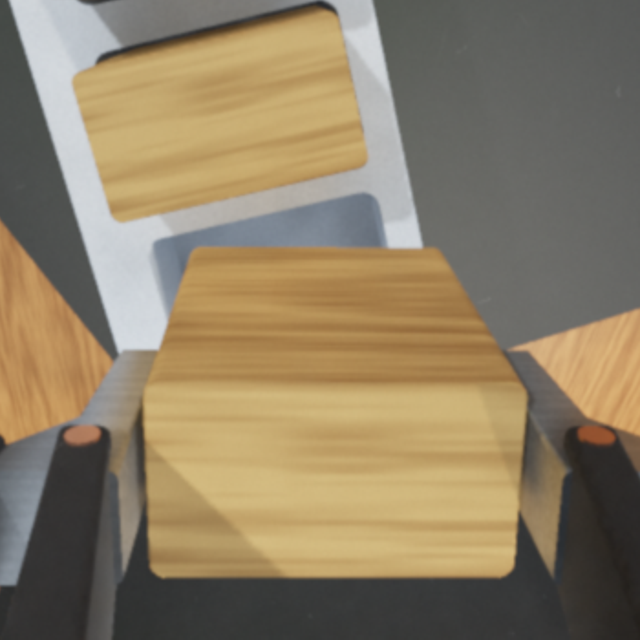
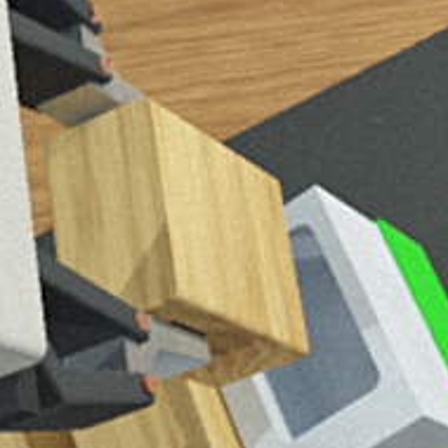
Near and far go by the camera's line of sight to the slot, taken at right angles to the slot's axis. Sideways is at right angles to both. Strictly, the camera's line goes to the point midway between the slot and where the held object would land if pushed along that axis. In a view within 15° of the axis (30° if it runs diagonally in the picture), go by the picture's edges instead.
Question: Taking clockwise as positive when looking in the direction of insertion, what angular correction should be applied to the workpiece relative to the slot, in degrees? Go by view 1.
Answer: -14°
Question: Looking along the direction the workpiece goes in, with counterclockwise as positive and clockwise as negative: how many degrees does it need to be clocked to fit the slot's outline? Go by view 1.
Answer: 14°
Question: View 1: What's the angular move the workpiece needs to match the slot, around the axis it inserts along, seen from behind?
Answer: 14 degrees counterclockwise
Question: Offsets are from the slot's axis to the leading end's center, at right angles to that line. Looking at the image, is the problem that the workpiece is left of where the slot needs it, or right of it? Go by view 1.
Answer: It's right of it.
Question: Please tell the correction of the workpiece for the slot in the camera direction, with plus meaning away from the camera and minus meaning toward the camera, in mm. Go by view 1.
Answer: +0.7 mm
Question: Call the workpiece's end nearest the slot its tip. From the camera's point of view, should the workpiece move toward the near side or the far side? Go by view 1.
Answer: Toward the far side.
